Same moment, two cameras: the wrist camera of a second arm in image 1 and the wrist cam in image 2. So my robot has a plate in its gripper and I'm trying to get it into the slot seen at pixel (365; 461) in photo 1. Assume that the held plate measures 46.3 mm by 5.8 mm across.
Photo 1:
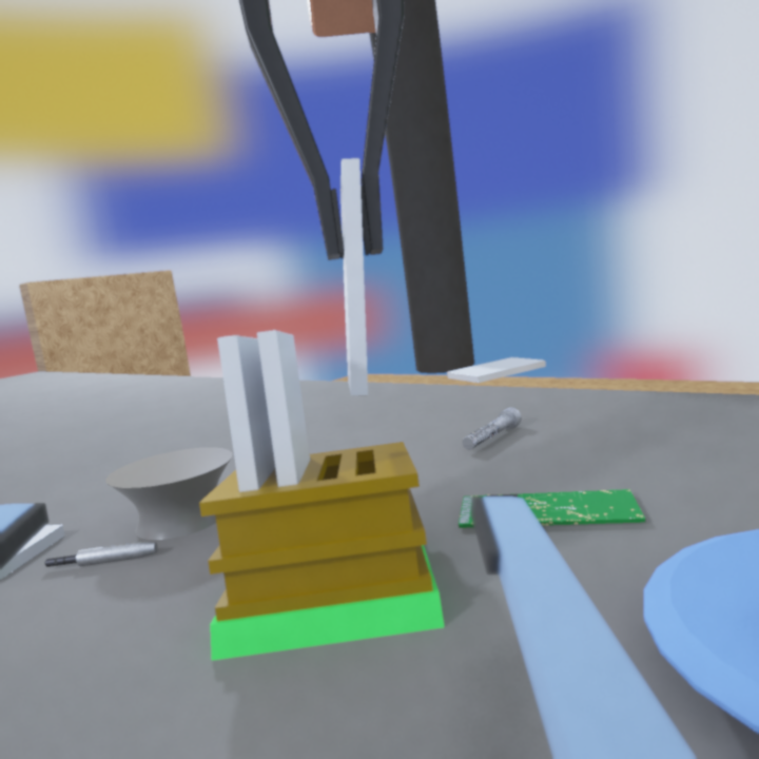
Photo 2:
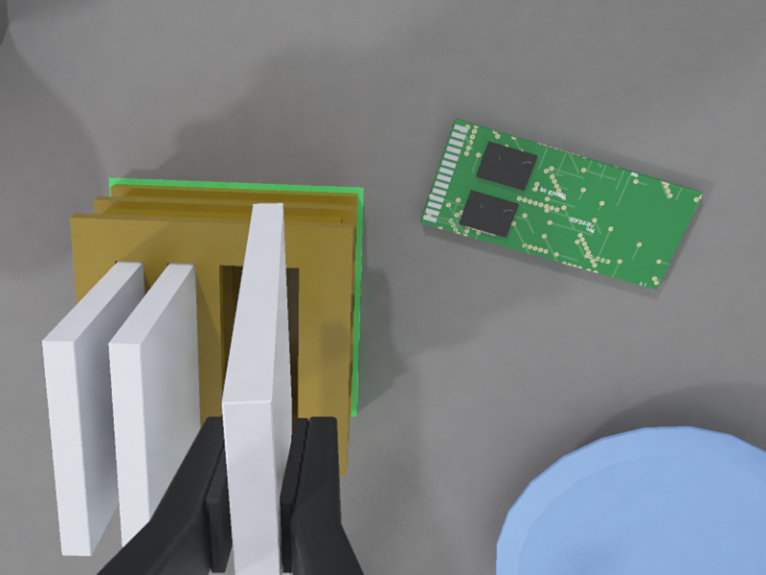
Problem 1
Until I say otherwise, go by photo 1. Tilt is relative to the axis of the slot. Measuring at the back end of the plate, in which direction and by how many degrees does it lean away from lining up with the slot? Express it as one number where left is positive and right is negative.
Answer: -5.3°
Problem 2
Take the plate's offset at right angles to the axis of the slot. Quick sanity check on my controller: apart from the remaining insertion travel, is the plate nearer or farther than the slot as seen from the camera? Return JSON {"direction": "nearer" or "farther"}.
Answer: {"direction": "farther"}
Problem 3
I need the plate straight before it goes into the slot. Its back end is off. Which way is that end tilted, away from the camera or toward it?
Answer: Toward the camera.
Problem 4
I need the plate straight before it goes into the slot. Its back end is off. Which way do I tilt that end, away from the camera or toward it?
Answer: Away from the camera.
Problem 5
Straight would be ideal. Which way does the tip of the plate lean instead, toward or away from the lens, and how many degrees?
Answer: Away from the lens, 3.2°
